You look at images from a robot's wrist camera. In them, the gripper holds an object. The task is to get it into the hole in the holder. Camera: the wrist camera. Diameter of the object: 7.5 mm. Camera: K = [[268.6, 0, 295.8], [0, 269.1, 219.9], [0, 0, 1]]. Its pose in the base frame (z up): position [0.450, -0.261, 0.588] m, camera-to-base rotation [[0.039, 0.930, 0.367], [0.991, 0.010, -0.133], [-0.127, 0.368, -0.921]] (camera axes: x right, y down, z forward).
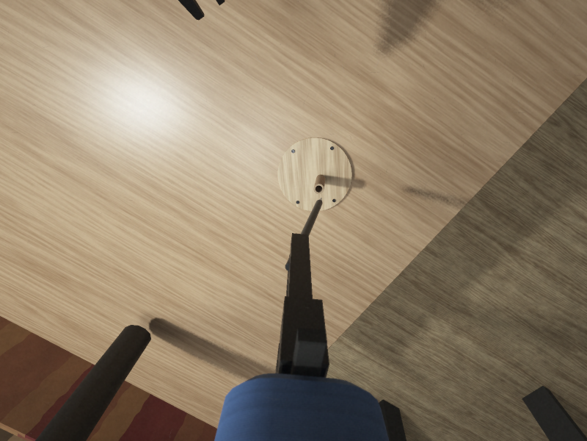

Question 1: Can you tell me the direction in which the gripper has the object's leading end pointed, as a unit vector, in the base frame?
[-0.08, 0.13, -0.99]

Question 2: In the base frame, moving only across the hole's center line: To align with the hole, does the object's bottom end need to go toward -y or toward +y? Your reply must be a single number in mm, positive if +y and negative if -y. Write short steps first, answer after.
Move to the right ≈ -5.5 mm, along [0.04, 1.00, 0.00]
Move toward the bottom of the picture ≈ 3.3 mm, along [1.00, -0.04, 0.00]
y: -5.5 × 1.0 + 3.3 × -0.04 = -5.6 mm
Answer: -5.6

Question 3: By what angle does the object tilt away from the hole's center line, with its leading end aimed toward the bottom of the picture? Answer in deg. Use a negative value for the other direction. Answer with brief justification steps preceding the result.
Leading end at (321, 198)
50 mm back along its center line: (313, 216)
If it were straight, that would be at (319, 212)
The difference has a component of 4.0 px toward the bottom of the picture
At about 0.95 px/mm, that's 4.0 / 0.95 = 4.2 mm
Its rear end leans asin(4.2 / 50) = 5° that way, so its leading end points toward the top of the picture
Answer: -5

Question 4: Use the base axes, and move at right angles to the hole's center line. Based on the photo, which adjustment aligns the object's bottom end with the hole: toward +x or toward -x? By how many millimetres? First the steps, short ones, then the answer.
Move to the right ≈ -5.5 mm, along [0.04, 1.00, 0.00]
Move toward the bottom of the picture ≈ 3.3 mm, along [1.00, -0.04, 0.00]
x: -5.5 × 0.04 + 3.3 × 1.0 = 3.1 mm
Answer: +x, 3.1 mm

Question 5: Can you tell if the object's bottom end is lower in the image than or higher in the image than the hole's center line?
Higher

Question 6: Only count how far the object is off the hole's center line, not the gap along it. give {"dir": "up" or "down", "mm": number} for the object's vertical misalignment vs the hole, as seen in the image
{"dir": "up", "mm": 3.3}

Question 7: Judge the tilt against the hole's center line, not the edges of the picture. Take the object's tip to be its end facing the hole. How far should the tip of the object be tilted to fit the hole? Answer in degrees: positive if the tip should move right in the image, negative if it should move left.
-7°

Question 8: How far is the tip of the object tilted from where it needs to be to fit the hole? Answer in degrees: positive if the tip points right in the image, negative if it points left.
+7°

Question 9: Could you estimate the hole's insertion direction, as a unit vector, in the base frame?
[0.00, 0.00, -1.00]
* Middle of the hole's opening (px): (318, 189)
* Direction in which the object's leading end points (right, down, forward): [0.25, -0.44, 0.87]
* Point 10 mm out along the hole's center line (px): (318, 191)

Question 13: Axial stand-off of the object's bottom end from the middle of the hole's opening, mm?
Can't tell exactly at this size: probably 18 to 56 mm. A closer look would settle it.
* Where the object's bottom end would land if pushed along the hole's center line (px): (323, 186)
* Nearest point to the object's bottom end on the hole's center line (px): (316, 200)
